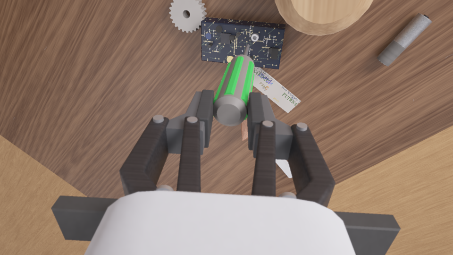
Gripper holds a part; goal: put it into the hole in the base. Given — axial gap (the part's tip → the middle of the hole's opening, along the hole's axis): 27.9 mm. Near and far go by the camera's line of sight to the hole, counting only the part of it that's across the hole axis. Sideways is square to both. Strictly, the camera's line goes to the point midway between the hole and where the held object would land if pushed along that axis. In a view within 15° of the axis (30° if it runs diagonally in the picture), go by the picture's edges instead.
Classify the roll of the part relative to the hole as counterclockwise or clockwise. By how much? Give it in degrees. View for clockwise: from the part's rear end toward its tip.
Hard to tell from this view: probably between 10° clockwise and 56° counterclockwise. I'd look again from closer, or from another side.
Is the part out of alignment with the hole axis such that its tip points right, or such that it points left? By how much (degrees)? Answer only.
4° left
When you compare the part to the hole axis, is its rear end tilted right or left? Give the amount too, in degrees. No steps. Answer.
4° right
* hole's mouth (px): (254, 37)
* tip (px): (247, 45)
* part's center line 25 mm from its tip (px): (245, 54)
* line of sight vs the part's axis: 17°
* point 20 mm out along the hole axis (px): (251, 43)
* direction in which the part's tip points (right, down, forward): [0.15, -0.54, 0.83]
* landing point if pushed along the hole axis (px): (252, 37)
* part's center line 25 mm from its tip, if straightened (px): (243, 54)
